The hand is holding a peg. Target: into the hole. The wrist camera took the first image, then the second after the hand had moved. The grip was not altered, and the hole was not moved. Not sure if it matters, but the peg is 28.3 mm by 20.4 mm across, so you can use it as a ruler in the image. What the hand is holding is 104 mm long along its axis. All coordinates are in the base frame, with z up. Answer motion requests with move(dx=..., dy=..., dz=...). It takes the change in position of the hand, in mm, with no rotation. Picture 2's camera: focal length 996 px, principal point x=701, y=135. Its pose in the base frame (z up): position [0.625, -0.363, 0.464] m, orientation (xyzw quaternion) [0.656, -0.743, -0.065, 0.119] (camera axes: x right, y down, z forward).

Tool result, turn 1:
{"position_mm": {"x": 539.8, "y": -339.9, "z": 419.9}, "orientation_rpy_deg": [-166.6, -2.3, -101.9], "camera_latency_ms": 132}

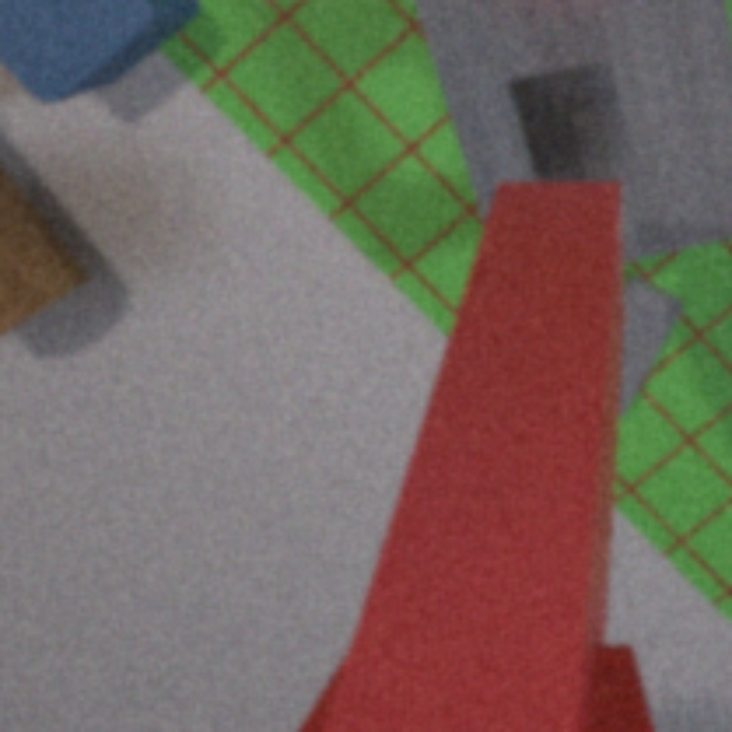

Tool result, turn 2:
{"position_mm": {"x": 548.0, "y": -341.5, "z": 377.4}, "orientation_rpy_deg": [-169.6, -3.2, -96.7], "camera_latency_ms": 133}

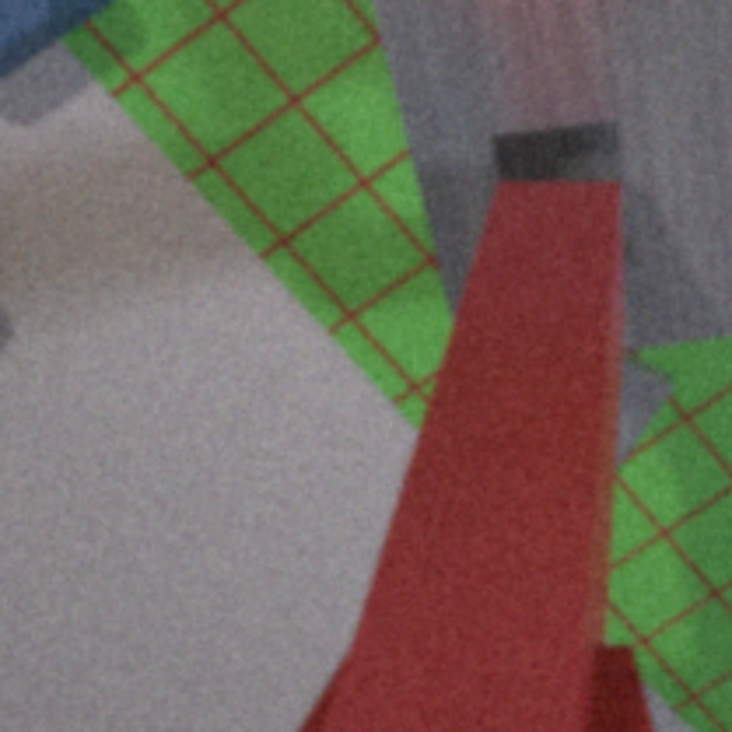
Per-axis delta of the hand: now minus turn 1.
{"x": 8.2, "y": -1.6, "z": -42.5}
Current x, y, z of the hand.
{"x": 548.0, "y": -341.5, "z": 377.4}
